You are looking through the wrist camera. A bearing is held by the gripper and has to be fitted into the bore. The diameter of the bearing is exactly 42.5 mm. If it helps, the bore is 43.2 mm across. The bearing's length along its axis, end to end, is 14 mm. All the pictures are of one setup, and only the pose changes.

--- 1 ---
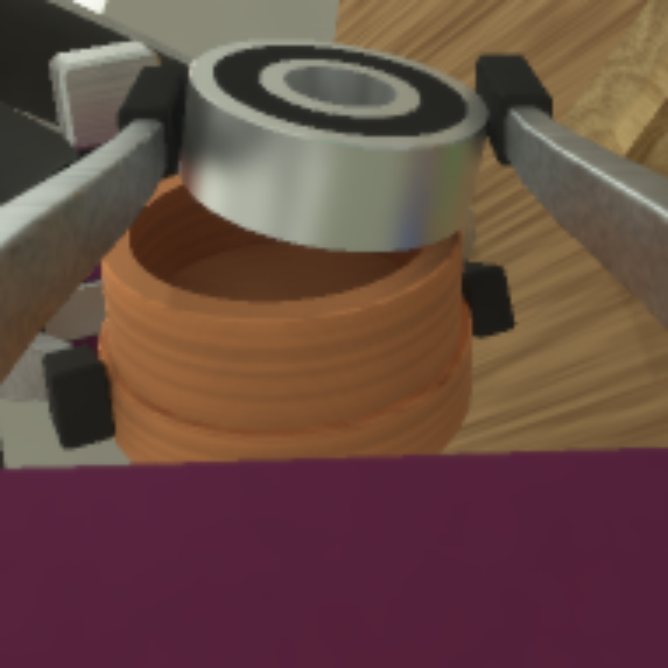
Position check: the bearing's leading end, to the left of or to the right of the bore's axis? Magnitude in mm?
6.6 mm right
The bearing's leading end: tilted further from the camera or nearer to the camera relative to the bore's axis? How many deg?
1° further
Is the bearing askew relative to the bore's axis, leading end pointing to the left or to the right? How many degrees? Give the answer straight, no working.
10° left
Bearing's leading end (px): (325, 178)
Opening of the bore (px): (281, 222)

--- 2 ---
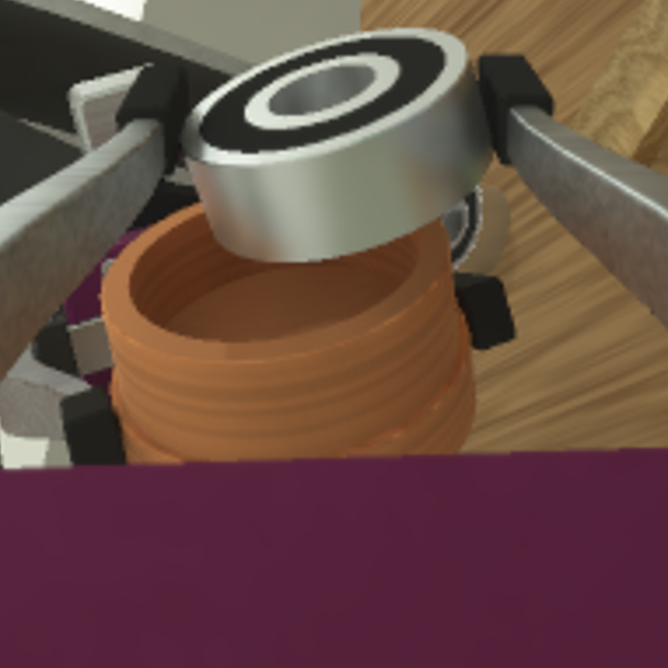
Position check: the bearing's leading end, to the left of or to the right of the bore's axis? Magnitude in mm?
12.5 mm right
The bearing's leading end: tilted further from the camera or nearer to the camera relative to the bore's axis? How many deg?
1° further
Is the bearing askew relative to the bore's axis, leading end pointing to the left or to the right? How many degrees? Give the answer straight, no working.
10° right
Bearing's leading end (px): (350, 177)
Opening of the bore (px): (275, 255)

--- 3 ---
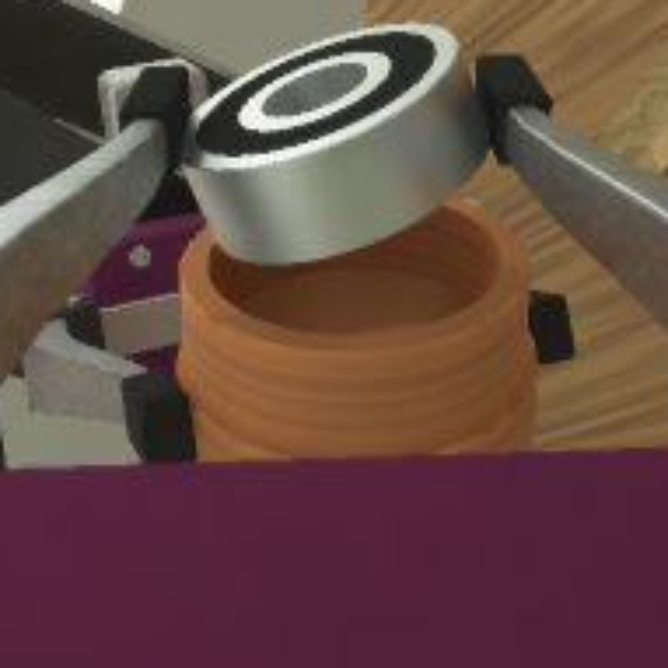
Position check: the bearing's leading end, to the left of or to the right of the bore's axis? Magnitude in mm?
0.3 mm left
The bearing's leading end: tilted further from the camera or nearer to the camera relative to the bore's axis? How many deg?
2° further
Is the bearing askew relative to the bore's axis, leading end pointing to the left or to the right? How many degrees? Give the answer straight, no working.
19° right
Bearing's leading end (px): (349, 175)
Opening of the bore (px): (353, 253)

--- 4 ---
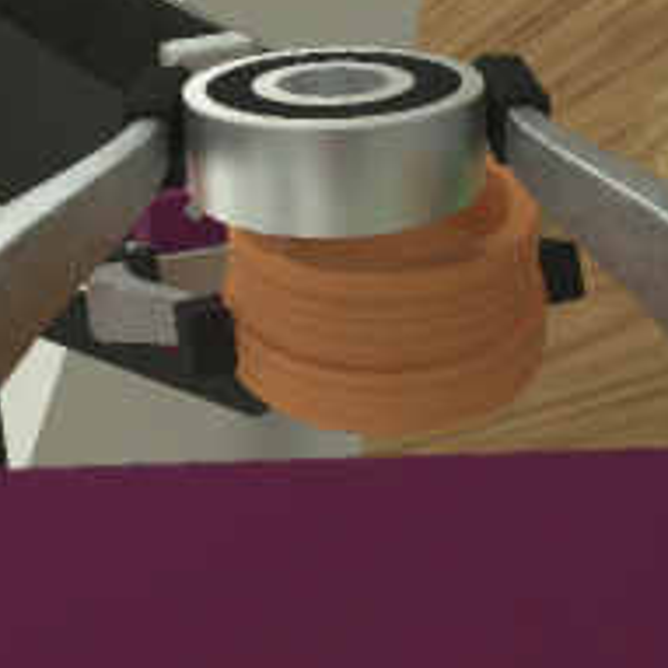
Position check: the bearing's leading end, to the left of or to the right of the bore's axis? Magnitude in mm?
6.8 mm left
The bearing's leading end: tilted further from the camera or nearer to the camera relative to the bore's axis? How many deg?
4° nearer
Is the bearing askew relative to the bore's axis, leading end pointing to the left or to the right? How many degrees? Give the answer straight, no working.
0°
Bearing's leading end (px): (336, 177)
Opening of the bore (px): (381, 195)

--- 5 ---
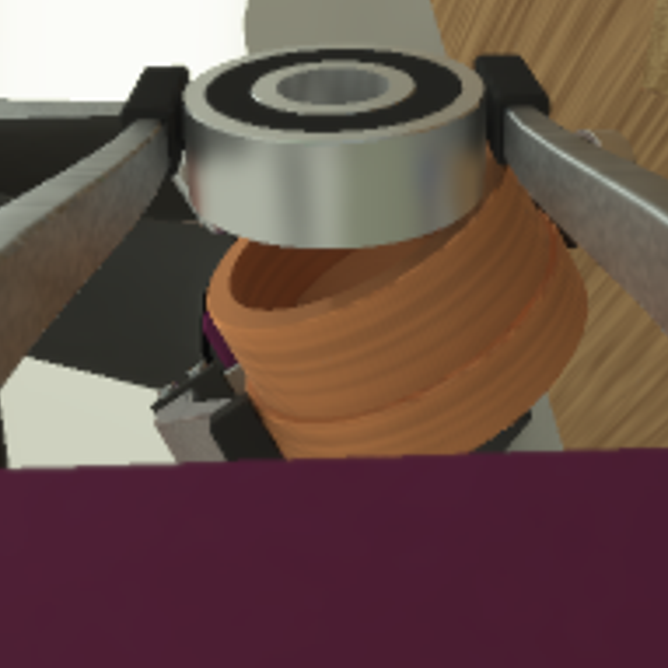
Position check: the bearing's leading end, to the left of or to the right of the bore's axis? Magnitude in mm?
0.8 mm right
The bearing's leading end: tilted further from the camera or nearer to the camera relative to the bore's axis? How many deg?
7° further
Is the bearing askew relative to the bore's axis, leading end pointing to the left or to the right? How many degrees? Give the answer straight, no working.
25° left
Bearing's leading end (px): (336, 178)
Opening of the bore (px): (352, 218)

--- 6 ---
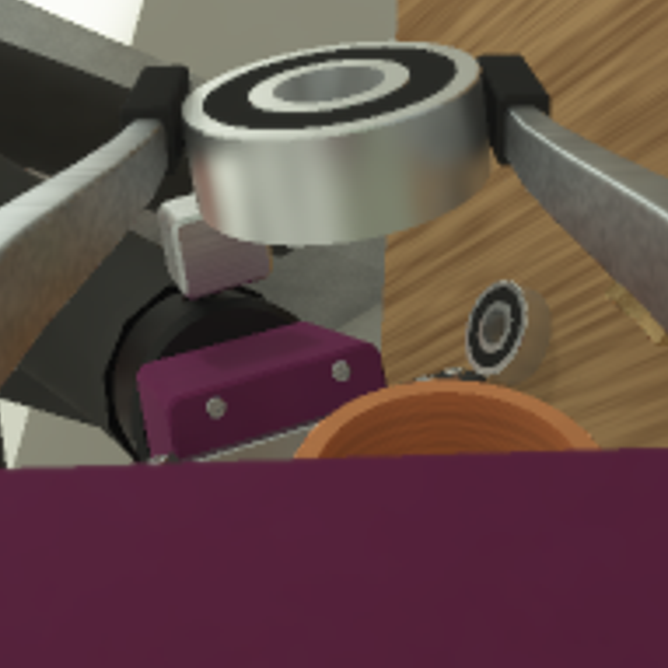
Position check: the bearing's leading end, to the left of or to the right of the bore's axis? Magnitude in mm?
13.0 mm left
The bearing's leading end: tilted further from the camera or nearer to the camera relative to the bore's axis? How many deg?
1° nearer
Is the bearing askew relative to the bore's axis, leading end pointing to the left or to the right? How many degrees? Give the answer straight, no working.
4° right
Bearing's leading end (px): (343, 177)
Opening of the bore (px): (448, 475)
